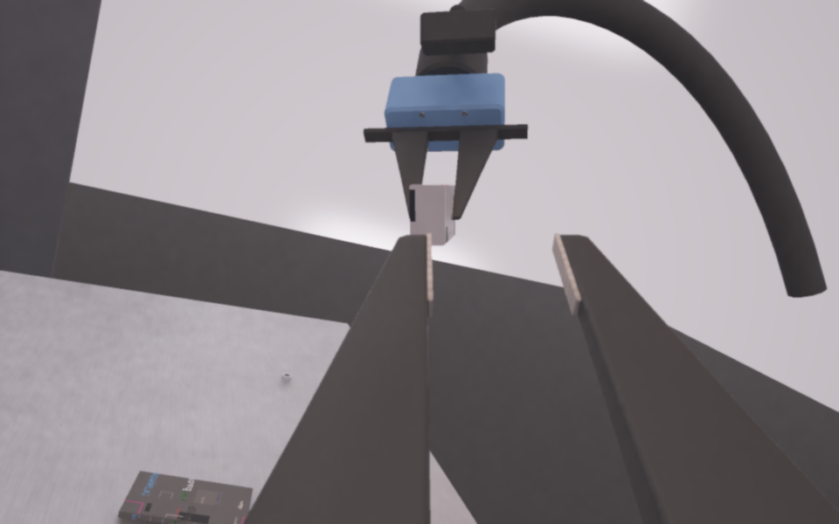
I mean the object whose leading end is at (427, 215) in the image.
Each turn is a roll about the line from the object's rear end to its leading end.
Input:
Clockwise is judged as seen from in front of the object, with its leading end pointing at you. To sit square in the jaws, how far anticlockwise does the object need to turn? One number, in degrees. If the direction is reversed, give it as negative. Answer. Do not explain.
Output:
0
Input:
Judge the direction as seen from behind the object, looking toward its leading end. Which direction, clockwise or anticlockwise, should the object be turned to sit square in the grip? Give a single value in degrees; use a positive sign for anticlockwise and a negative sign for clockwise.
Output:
0
